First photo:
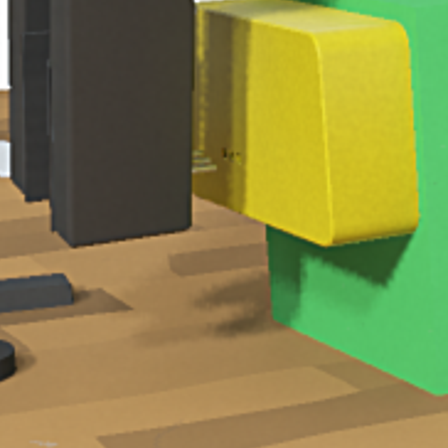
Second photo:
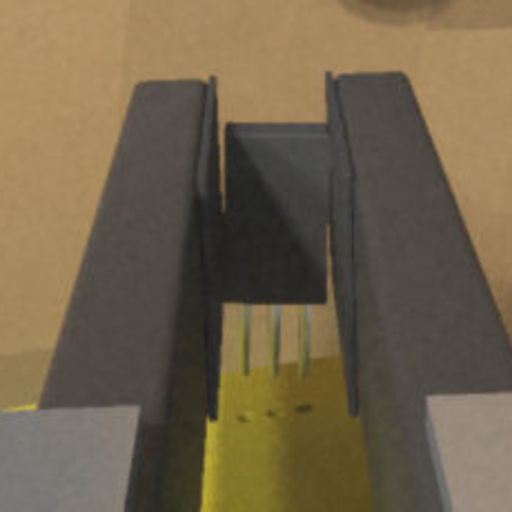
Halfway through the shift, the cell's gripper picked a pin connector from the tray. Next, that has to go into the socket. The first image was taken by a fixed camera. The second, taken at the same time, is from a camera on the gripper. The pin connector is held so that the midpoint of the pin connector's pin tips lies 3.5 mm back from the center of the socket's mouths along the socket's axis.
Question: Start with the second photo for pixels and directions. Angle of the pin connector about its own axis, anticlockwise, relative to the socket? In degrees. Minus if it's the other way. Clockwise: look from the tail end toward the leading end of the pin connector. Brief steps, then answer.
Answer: Across its leading end, its midline runs from [238, 373] to [308, 374]
Matched to the socket, that would run from [239, 378] to [307, 370]
So it's rolled about 15° clockwise
=> -15
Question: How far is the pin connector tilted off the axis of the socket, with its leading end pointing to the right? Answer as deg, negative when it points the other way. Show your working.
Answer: Leading end at [273, 374]
20 mm back along its center line: [276, 148]
If it were straight, that would be at [264, 149]
The difference has a component of 11.9 px to the right
At about 12.22 px/mm, that's 11.9 / 12.22 = 1.0 mm
Its tail end leans asin(1.0 / 20) = 3° that way, so its leading end points to the left
=> -3
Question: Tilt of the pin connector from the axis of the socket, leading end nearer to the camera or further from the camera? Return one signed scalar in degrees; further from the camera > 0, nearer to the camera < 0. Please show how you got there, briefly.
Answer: If it were straight, the pin connector would be seen about 62° from end-on
It's seen about 62° from end-on
Its tail end leans 62 - 62 = 0°
=> 0
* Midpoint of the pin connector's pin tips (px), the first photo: [208, 160]
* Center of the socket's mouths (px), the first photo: [231, 155]
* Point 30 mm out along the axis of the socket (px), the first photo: [27, 183]
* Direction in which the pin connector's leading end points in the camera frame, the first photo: [0.87, -0.19, 0.45]
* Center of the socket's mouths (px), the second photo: [275, 412]
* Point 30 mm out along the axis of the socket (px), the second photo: [262, 73]
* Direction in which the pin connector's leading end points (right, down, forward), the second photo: [-0.01, 0.98, 0.20]
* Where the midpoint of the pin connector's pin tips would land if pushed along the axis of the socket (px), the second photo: [275, 411]
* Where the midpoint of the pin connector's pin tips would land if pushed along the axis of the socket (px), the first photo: [231, 157]
